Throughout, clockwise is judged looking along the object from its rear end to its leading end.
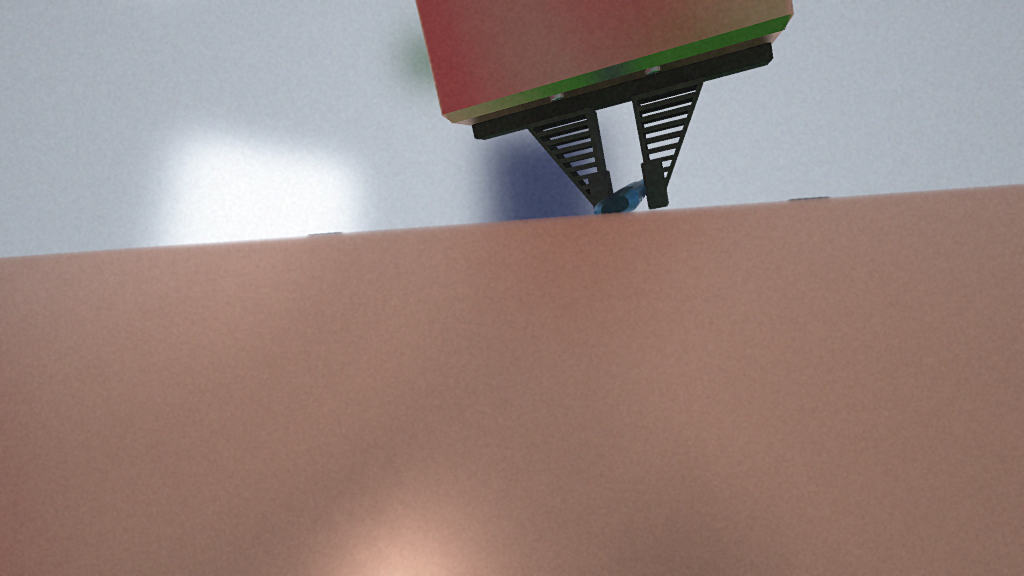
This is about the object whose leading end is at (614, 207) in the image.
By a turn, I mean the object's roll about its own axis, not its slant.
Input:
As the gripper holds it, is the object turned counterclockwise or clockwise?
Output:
clockwise
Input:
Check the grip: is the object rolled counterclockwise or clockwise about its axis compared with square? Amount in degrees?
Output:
19 degrees clockwise
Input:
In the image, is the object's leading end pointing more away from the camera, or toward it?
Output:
toward
